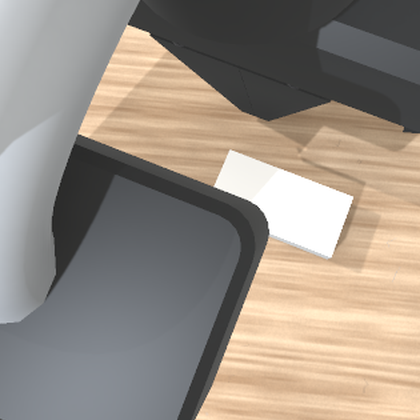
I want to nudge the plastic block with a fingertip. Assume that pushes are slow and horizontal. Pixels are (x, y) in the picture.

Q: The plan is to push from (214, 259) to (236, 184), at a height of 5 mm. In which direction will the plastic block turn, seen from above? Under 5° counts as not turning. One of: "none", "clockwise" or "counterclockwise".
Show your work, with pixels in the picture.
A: In the picture, it goes mostly up.
The center of mass is at (279, 205).
The push's line passes left of the center of mass.
Pushing up, left of the center of mass, turns it clockwise.
Answer: clockwise
